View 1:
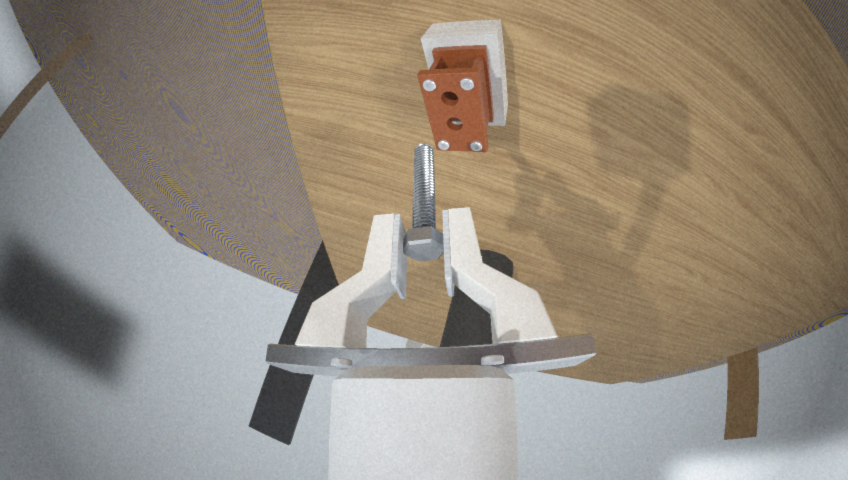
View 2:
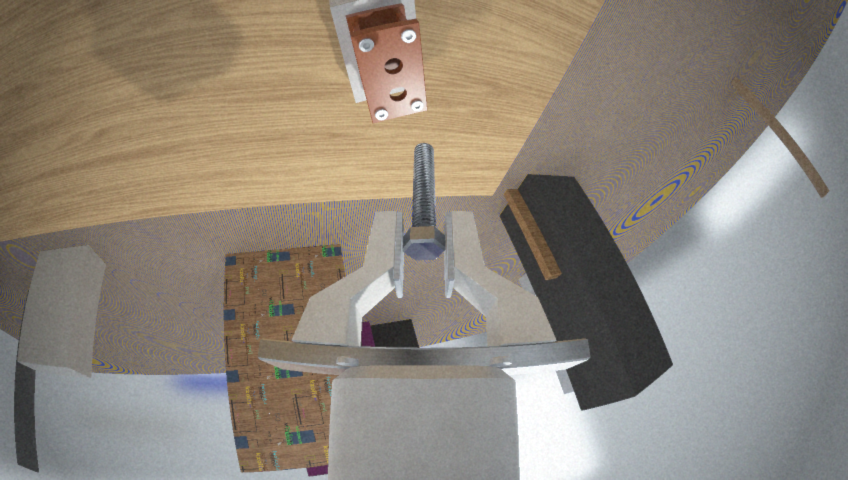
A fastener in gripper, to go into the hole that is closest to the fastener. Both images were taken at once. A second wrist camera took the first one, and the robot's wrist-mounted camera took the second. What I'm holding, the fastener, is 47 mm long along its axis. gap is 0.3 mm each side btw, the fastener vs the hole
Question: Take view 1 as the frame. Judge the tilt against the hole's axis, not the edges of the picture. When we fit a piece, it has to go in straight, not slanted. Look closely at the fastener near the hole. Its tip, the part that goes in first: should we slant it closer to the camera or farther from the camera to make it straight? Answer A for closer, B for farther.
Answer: A

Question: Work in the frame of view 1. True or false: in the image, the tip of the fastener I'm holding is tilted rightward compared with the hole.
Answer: False

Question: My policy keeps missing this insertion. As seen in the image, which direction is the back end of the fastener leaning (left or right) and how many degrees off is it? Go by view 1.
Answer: Right, 14 degrees

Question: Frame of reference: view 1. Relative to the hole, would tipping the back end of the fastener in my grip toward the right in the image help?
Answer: No

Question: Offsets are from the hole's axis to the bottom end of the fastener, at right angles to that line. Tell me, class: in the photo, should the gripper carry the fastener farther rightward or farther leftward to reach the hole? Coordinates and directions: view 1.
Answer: It should carry it farther rightward.

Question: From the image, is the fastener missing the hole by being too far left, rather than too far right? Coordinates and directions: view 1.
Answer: Yes

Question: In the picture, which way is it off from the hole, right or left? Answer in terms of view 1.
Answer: left

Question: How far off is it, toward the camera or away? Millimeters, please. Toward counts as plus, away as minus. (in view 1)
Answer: +0.9 mm
